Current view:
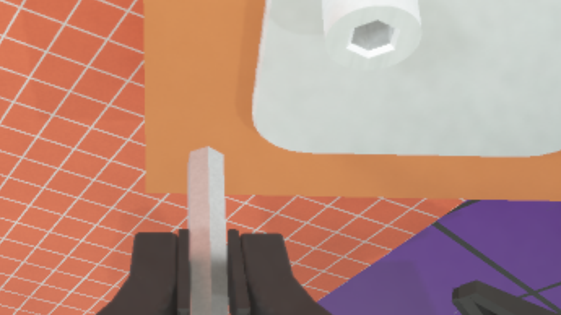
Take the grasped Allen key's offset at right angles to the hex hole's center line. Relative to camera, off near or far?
Far
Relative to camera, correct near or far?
Near
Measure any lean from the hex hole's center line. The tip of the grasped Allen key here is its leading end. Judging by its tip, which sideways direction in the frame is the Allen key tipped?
Left
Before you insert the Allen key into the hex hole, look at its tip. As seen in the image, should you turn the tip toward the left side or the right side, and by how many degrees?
The right side, 1.7 degrees
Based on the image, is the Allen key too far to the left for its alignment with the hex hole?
Yes
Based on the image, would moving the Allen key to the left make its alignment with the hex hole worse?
Yes
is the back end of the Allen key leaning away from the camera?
no
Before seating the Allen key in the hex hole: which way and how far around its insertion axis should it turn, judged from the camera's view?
counterclockwise 5.6°
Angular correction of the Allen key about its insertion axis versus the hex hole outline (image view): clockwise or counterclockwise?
counterclockwise
